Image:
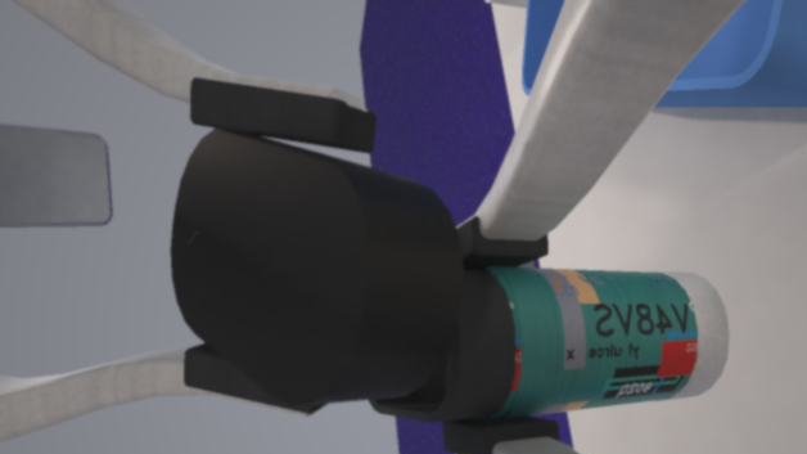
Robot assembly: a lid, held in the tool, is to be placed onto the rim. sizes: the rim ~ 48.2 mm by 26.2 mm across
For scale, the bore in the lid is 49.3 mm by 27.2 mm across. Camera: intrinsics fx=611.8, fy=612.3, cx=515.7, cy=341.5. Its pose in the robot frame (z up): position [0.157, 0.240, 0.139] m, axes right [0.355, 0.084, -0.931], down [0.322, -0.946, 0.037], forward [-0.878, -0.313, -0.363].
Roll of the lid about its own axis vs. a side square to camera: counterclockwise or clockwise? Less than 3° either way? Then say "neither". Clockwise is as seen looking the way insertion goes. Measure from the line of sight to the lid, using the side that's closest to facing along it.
Clockwise

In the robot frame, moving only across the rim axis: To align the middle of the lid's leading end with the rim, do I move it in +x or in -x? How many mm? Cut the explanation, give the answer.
-x, 7.0 mm

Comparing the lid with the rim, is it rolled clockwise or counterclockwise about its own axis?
Clockwise

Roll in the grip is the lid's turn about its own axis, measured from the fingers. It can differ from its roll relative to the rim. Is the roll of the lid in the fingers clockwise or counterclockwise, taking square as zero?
Clockwise

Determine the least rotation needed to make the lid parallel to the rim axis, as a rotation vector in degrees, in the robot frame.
[8, -16, 0]

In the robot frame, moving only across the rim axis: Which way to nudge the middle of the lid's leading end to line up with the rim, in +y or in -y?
-y

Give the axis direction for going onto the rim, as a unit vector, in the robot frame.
[-0.19, -0.06, -0.98]

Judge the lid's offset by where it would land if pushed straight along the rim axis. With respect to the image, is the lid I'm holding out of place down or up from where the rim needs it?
up

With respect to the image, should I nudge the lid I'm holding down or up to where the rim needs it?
down

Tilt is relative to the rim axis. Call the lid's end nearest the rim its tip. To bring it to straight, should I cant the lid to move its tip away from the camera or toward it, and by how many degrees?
Tip toward the camera, 18°

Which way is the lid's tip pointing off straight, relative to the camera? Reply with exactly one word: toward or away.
away

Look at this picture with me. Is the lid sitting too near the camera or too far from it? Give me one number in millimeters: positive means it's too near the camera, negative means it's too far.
+11.5 mm

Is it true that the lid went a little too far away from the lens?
No

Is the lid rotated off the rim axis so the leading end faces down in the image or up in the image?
Down

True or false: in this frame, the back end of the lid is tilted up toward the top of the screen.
True

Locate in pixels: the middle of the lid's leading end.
(343, 266)

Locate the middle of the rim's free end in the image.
(400, 347)

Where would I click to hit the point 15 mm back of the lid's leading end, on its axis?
(251, 256)

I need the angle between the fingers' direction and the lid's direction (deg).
59°

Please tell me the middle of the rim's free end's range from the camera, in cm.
11.6 cm

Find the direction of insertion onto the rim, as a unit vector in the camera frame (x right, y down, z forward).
[0.84, -0.04, 0.54]

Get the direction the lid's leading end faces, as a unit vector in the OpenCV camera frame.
[0.63, 0.00, 0.77]

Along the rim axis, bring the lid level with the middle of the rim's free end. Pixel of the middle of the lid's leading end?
(424, 269)
